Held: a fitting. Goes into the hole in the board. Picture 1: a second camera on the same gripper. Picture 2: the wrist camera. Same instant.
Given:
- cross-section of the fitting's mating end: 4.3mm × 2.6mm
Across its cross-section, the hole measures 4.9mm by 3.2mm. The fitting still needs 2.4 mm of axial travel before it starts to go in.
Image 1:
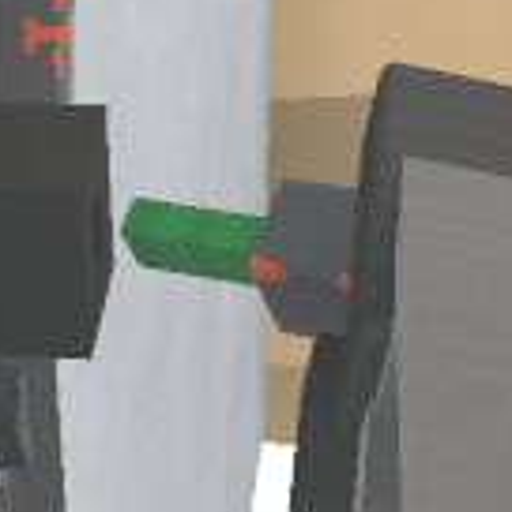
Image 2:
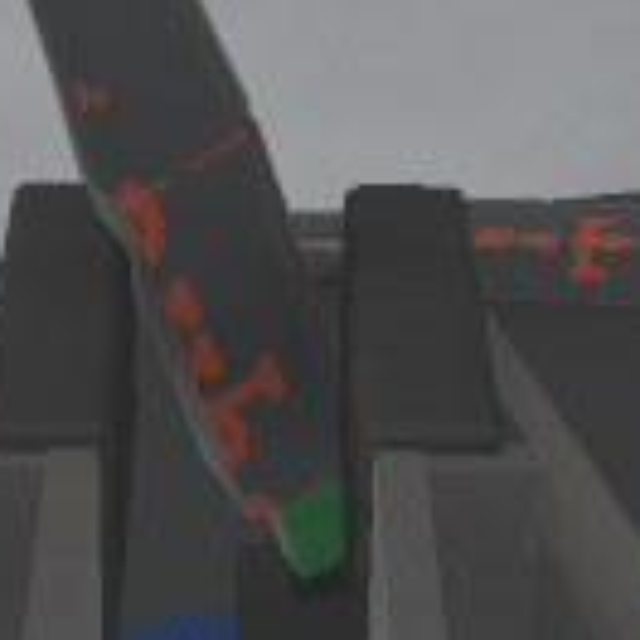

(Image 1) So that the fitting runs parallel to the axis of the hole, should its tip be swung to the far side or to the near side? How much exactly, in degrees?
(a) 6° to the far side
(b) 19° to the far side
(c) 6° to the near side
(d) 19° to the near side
d

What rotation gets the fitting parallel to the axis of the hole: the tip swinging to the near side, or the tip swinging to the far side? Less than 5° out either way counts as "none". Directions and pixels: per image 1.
Near side

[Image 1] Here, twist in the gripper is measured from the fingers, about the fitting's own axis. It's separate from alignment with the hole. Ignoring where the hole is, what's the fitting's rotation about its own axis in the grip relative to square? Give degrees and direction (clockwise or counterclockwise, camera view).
30° counterclockwise

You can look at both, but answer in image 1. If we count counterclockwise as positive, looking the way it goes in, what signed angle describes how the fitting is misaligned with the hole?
26°

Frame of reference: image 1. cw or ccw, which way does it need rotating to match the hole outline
cw

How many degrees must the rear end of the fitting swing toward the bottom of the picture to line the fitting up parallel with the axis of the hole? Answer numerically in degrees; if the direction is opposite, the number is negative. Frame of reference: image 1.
-6
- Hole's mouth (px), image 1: (98, 231)
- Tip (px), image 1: (135, 231)
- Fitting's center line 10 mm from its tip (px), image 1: (280, 255)
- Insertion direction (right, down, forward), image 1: [-1.00, -0.04, -0.05]
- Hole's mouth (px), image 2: (331, 579)
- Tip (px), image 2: (323, 549)
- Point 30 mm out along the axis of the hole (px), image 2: (251, 154)
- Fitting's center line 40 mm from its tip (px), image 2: (150, 99)
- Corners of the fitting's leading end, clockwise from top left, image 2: (284, 554), (341, 518), (362, 544), (305, 580)
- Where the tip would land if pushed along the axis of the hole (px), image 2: (329, 581)
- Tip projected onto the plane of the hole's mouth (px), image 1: (98, 230)

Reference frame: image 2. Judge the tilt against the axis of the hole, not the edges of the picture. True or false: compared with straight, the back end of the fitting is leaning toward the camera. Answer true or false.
true

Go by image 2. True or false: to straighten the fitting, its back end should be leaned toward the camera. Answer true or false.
false
